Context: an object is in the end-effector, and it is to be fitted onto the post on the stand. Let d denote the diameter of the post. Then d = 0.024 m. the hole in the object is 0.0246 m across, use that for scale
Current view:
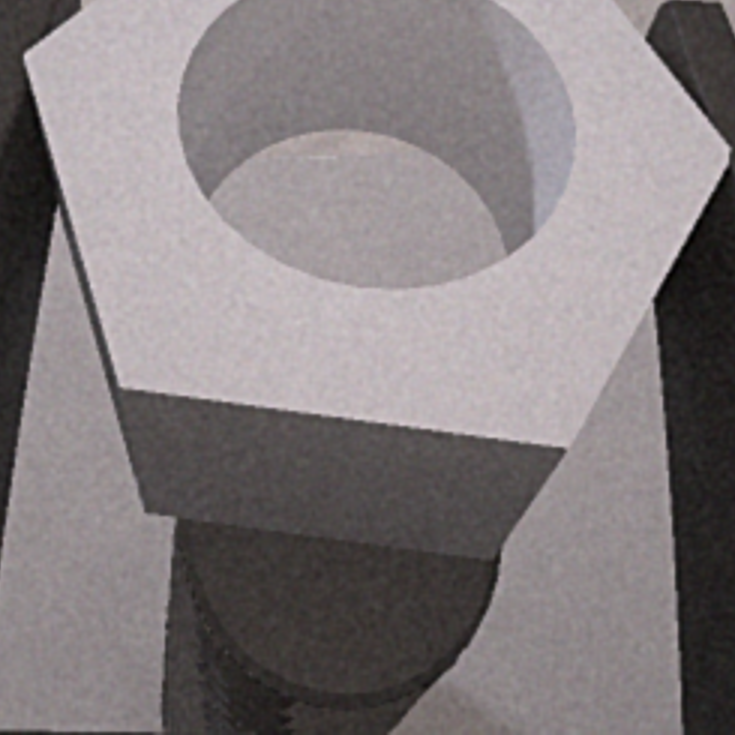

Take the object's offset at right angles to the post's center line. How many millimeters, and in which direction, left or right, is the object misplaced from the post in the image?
5.8 mm, left
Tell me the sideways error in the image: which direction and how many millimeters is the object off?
Left, 5.8 mm
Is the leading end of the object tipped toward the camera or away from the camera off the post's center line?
away
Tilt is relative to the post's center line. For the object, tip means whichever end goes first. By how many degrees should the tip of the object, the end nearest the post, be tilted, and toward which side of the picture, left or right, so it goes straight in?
3.2° to the left
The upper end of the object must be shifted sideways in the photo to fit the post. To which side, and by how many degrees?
Right, 3.2°
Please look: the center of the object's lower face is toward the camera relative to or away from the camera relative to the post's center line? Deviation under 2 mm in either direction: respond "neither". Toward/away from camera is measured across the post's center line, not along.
away
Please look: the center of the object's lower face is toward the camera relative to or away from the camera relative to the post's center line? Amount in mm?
away, 14.2 mm
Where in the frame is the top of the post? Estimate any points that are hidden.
(346, 509)
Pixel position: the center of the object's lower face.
(350, 263)
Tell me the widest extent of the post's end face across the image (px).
334 px
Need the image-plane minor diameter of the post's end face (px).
302 px
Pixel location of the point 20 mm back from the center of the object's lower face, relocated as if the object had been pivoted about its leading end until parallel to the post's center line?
(398, 105)
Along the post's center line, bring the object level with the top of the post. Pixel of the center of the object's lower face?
(337, 305)
